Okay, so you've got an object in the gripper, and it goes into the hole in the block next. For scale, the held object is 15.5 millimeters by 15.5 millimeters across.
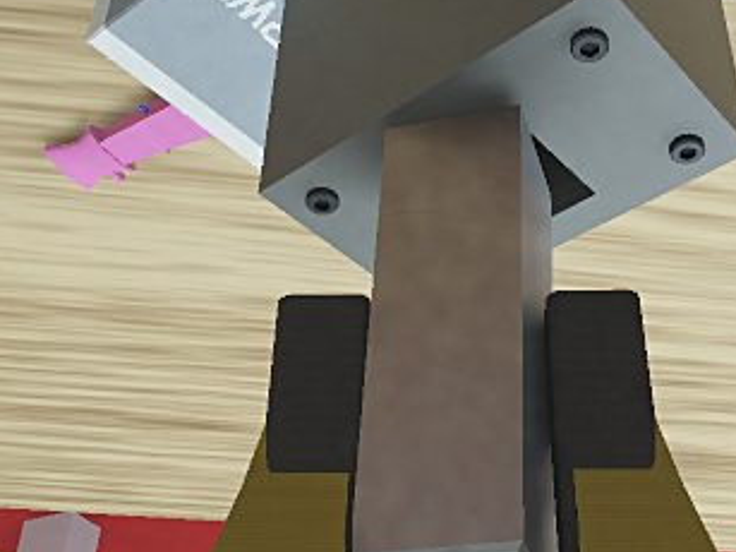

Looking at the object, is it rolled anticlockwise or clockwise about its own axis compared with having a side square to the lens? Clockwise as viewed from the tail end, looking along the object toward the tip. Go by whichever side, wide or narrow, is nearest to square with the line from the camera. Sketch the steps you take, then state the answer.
Across its tip, its midline runs from (412, 168) to (530, 148)
Square to the camera, that would run from (409, 157) to (531, 159)
So it's rolled about 16° anticlockwise
Answer: anticlockwise
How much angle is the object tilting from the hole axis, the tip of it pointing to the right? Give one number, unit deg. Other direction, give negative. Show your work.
Tip at (470, 158)
30 mm back along its center line: (464, 380)
If it were straight, that would be at (472, 376)
The difference has a component of 8.1 px to the left
At about 9.95 px/mm, that's 8.1 / 9.95 = 0.8 mm
Its tail end leans asin(0.8 / 30) = 2° that way, so its tip points to the right
Answer: 2
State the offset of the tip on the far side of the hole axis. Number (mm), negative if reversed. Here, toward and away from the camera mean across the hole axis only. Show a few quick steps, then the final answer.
Tip at (470, 158), hole at (501, 187)
Gap along the axis ≈ 0.5 mm
Pushed straight in, it lands at (470, 155)
Its miss has a component of 33.0 px nearer to the camera
Scale that way ≈ 5.82 px/mm
Offset = 33.0 / 5.82 = 5.7 mm
Answer: -5.7
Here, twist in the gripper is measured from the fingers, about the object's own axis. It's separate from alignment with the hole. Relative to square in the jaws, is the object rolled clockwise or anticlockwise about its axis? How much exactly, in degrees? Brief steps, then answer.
Across its tip, its midline runs from (412, 168) to (530, 148)
Square in the fingers, that would run from (409, 157) to (531, 159)
So it's rolled about 15° anticlockwise
Answer: anticlockwise, 15°
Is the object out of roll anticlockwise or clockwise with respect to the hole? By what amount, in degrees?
clockwise, 23°
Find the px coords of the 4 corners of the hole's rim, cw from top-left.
(404, 180), (515, 118), (596, 194), (488, 248)
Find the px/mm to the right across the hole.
8.4
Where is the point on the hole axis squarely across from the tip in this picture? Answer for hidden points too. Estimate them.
(501, 190)
